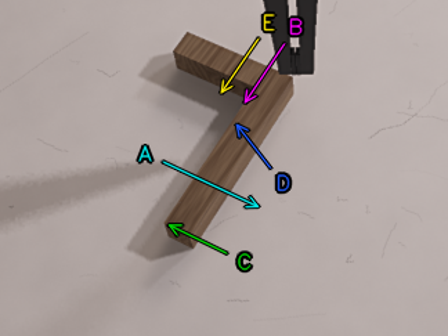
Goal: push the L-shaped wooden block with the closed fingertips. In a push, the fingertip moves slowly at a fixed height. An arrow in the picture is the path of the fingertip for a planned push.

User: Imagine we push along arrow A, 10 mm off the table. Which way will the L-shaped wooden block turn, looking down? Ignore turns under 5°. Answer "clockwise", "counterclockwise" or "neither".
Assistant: counterclockwise
